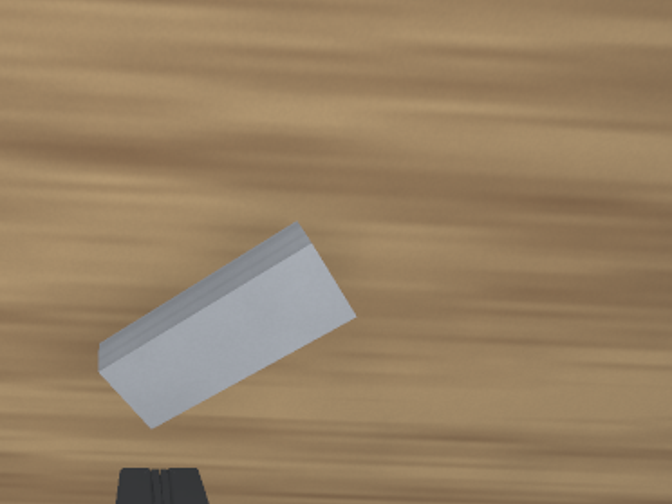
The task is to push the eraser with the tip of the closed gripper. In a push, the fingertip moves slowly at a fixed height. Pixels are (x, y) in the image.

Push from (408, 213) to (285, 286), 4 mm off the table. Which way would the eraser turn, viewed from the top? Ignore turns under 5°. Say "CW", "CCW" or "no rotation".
no rotation
